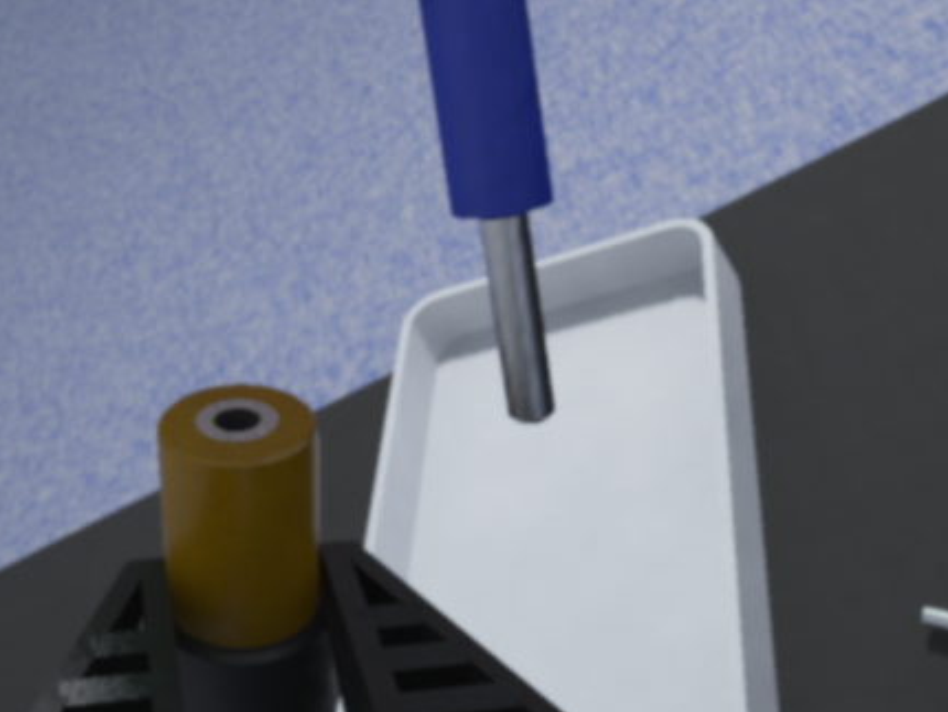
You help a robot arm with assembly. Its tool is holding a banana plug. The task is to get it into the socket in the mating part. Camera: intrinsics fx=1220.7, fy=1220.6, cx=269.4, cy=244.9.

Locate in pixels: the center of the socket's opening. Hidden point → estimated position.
(237, 420)
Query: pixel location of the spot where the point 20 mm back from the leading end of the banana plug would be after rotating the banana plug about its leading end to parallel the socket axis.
(547, 190)
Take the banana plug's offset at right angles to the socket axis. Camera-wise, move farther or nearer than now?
Farther
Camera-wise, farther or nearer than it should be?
Nearer
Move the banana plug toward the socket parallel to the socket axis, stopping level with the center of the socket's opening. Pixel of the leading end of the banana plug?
(530, 451)
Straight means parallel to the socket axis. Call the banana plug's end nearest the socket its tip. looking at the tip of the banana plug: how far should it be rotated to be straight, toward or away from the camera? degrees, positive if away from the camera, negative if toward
+10°
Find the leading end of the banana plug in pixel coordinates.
(532, 418)
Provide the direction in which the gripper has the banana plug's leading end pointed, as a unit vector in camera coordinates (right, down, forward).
[0.18, 0.97, 0.18]
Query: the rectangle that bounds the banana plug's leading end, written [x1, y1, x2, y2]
[515, 412, 549, 424]
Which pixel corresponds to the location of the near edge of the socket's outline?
(234, 432)
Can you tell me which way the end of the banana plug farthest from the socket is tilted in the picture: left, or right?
Left
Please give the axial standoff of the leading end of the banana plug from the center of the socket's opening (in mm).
3.2 mm
